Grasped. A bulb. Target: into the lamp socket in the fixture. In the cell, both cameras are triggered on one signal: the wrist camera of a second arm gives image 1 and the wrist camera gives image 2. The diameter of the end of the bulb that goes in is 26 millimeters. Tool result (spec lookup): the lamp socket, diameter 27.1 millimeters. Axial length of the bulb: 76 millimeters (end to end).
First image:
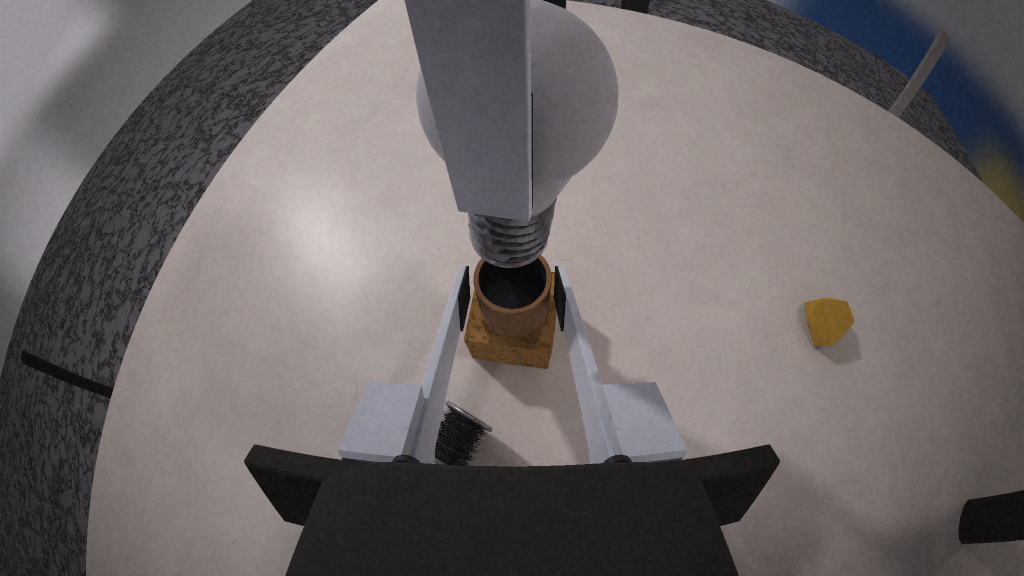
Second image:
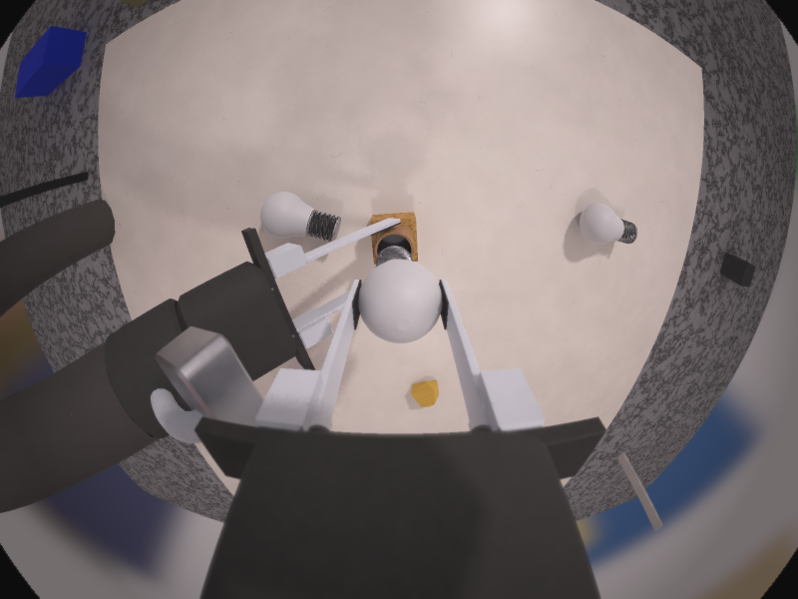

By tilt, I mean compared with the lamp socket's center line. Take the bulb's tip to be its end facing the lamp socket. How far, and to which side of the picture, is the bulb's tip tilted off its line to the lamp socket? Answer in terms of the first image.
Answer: 4° to the left
